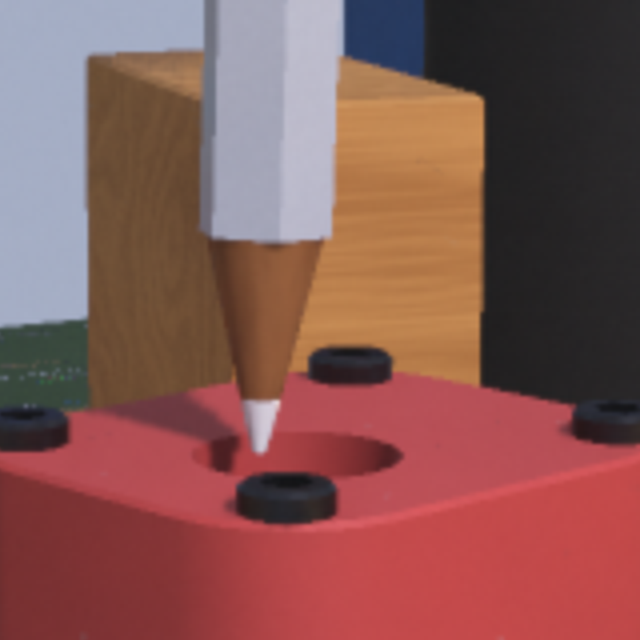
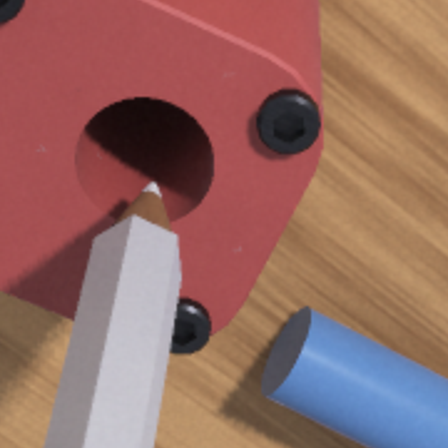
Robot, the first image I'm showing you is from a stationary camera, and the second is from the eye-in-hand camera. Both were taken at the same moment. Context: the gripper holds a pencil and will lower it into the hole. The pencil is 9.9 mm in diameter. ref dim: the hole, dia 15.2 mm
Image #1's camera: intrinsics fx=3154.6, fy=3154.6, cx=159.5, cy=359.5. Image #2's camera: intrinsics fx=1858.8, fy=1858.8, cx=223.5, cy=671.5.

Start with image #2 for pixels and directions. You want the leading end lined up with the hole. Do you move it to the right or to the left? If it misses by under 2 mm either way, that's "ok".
ok
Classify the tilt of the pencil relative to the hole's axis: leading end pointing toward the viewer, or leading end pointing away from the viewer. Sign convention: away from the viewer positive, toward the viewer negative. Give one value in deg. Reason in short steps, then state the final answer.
Leading end at (152, 186)
30 mm back along its center line: (123, 331)
If it were straight, that would be at (136, 334)
The difference has a component of 1.8 px toward the viewer
At about 8.81 px/mm, that's 1.8 / 8.81 = 0.2 mm
Its rear end leans asin(0.2 / 30) = 0° that way
Answer: 0
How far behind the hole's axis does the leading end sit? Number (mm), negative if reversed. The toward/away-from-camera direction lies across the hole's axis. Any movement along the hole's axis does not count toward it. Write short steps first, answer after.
Image #2: leading end at (152, 186), hole at (144, 163)
Image #1: leading end at (258, 451), hole at (296, 454)
Let g be the gap along the axis, d the offset away from image #2's camera, and s the offset to the right in image #2
s ≈ 1.1 mm
In image #2 it looks 2.3 mm out along the axis: 0.46 g + 0.89 d - 0.01 s = 2.3
In image #1 it looks 0.2 mm out along the axis: 0.97 g + 0.11 d - 0.2 s = 0.2
Solving: g = 0.1 mm, d = 2.5 mm
Answer: 2.5
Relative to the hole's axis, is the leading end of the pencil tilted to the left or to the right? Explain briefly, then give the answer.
Leading end at (152, 186)
30 mm back along its center line: (123, 331)
If it were straight, that would be at (136, 334)
The difference has a component of 13.8 px to the left
At about 10.3 px/mm, that's 13.8 / 10.3 = 1.3 mm
Its rear end leans asin(1.3 / 30) = 2° that way, so its leading end points to the right
Answer: Right
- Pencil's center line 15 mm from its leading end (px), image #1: (264, 244)
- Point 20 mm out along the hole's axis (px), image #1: (297, 177)
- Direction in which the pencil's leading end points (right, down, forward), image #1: [-0.02, 0.99, 0.17]
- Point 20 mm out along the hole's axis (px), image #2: (133, 257)
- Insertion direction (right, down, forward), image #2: [0.02, -0.67, 0.74]
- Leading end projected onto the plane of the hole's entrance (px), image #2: (152, 185)
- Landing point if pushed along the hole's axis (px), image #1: (258, 454)
